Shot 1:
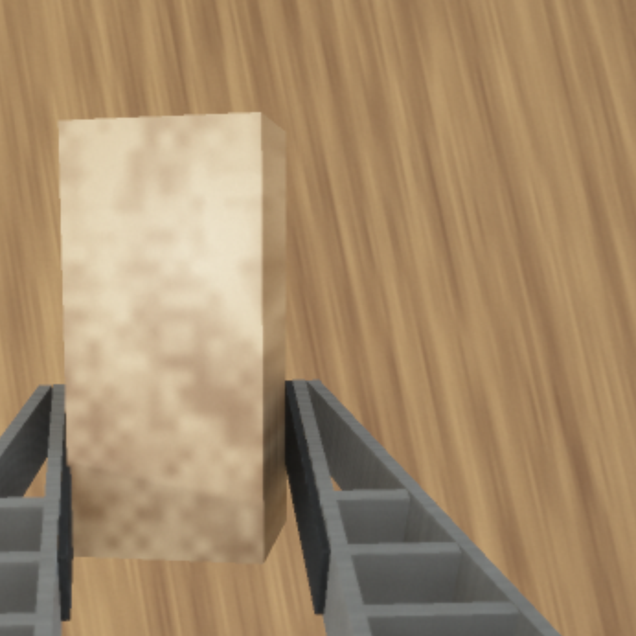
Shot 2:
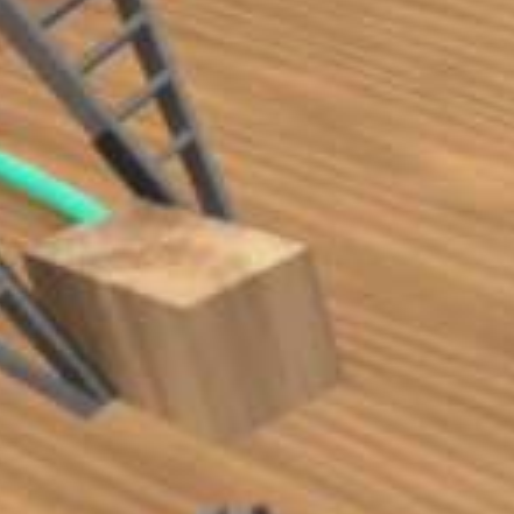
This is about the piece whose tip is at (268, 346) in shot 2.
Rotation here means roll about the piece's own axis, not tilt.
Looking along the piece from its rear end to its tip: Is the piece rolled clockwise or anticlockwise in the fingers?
anticlockwise
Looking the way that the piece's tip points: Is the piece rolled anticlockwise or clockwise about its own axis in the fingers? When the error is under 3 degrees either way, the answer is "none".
anticlockwise
